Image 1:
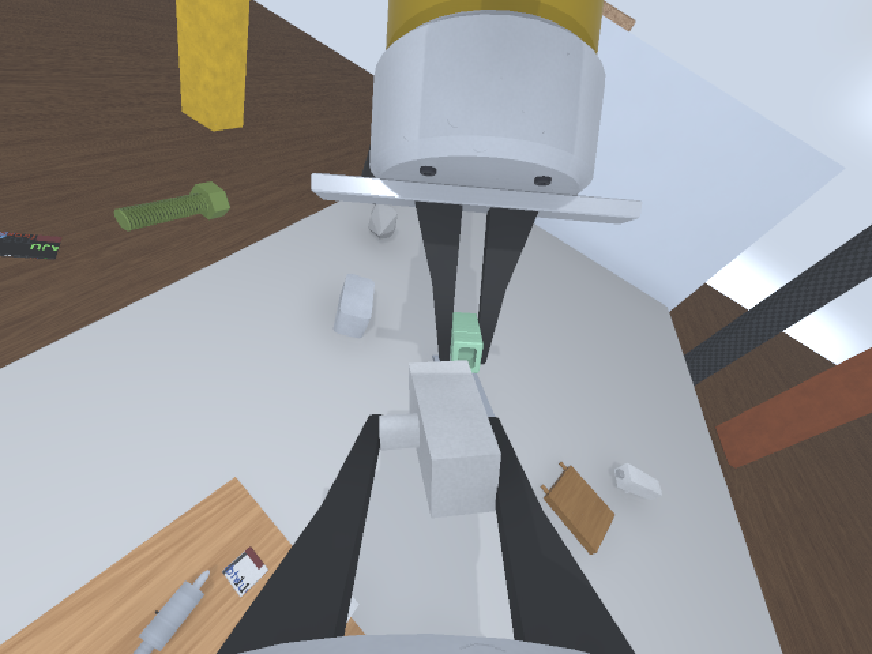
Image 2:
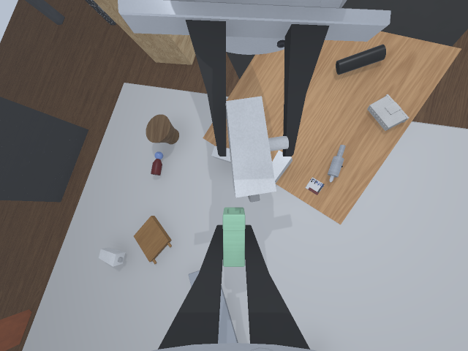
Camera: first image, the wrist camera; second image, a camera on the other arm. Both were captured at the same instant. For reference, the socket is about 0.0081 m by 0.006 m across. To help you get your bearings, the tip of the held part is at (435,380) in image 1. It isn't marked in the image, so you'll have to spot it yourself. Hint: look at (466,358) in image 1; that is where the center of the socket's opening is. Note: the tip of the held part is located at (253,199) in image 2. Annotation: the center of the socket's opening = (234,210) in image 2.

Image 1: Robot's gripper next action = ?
Swing the held part's back end 9° left and 6° away from the camera, pivoting on its tip. Twist it 3° clockwise, as seen from its back end. Shift the held part 11 mm right and 6 mm towards the camera. Then slide it straight in.
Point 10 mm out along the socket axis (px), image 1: (469,375)
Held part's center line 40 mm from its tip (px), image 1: (459,467)
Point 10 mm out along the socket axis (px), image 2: (234,189)
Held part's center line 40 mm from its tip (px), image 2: (243,115)
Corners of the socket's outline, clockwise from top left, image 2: (227,208), (240,208), (240,213), (227,213)
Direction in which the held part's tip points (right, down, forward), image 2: [0.14, 0.96, 0.24]
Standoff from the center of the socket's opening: 4 mm
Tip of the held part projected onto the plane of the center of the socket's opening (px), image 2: (253,206)
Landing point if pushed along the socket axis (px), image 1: (435,374)
